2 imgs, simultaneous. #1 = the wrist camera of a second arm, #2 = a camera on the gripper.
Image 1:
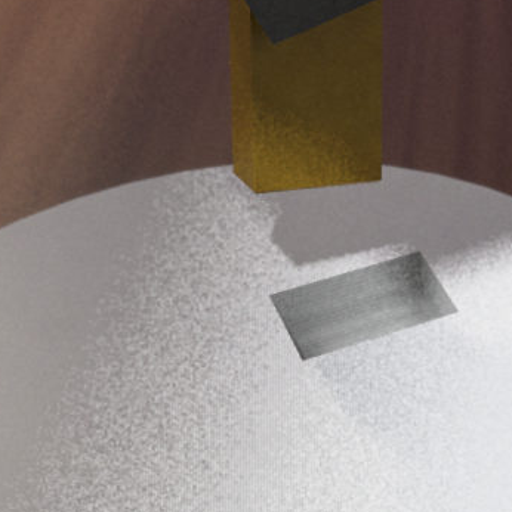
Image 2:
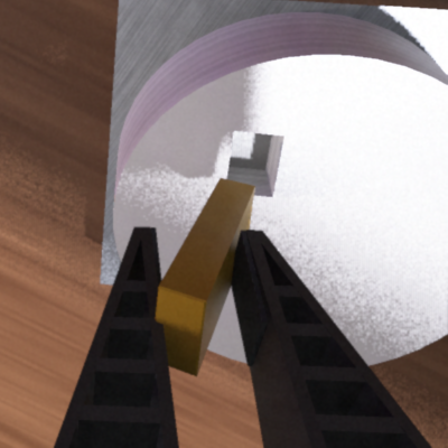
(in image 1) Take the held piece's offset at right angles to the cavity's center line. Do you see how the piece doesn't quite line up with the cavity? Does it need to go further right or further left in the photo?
It needs to go further right.

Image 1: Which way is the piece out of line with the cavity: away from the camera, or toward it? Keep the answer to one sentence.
It is out of line away from the camera.

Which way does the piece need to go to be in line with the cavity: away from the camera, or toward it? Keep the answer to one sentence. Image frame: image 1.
It needs to go toward the camera.

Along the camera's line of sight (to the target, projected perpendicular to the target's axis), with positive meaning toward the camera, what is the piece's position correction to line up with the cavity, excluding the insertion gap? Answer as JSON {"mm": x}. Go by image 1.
{"mm": 5}

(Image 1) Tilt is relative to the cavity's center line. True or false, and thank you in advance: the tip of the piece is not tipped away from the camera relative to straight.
True

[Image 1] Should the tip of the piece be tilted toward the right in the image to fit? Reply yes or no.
yes

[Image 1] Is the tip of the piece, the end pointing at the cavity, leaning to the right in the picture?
No
